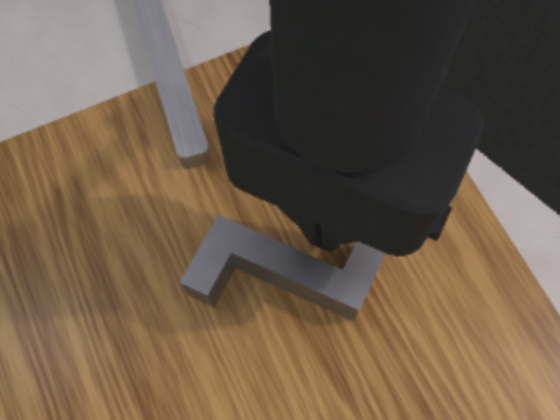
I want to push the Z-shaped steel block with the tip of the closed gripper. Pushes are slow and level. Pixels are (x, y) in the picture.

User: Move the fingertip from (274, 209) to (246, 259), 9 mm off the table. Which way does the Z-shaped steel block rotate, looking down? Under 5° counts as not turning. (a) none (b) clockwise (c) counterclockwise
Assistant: c

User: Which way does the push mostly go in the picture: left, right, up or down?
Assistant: down
